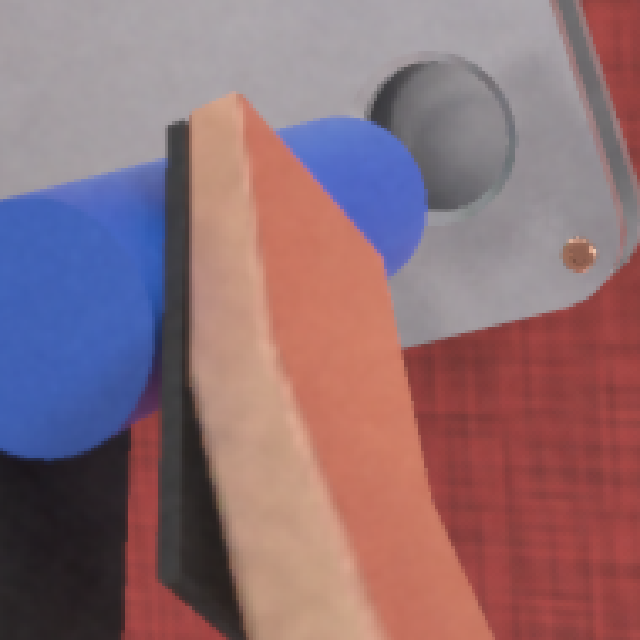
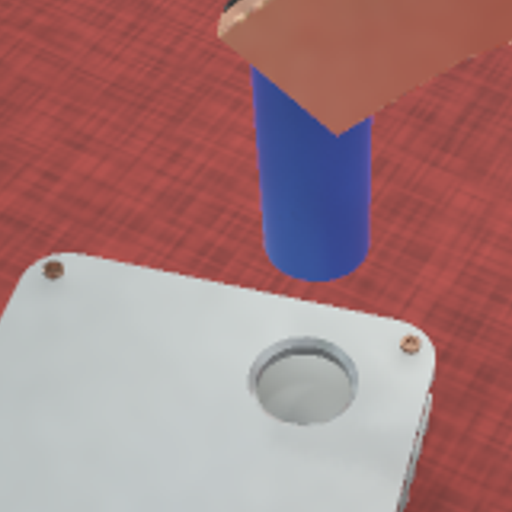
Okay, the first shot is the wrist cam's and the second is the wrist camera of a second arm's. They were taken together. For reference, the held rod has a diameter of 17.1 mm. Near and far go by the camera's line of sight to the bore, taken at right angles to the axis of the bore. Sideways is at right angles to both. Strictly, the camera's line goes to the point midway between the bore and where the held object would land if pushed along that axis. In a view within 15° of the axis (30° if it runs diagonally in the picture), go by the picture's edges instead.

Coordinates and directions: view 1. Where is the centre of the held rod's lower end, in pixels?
(342, 202)
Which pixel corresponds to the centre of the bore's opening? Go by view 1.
(430, 138)
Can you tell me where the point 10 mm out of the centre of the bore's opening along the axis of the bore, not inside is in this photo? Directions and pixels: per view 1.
(406, 146)
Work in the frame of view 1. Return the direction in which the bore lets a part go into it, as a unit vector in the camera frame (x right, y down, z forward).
[0.37, -0.03, 0.93]
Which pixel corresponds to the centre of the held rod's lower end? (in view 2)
(317, 241)
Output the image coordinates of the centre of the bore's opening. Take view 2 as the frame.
(303, 380)
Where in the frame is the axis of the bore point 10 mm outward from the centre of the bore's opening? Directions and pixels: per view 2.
(302, 348)
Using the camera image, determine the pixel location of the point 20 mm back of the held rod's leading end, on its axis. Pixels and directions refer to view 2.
(314, 151)
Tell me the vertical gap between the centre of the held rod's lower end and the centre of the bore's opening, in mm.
39 mm
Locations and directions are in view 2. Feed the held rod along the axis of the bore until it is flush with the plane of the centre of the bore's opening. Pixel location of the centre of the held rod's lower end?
(320, 379)
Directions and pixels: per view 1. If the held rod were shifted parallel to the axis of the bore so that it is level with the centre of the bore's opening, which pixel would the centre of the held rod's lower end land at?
(445, 160)
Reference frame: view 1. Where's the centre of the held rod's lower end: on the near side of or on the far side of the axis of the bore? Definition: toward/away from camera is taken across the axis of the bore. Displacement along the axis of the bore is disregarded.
Near side
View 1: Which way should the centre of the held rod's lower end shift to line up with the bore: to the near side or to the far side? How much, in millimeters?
Far side, 1 mm
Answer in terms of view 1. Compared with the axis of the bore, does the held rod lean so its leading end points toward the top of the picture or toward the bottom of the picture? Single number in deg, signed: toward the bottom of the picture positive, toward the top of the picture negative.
0.2
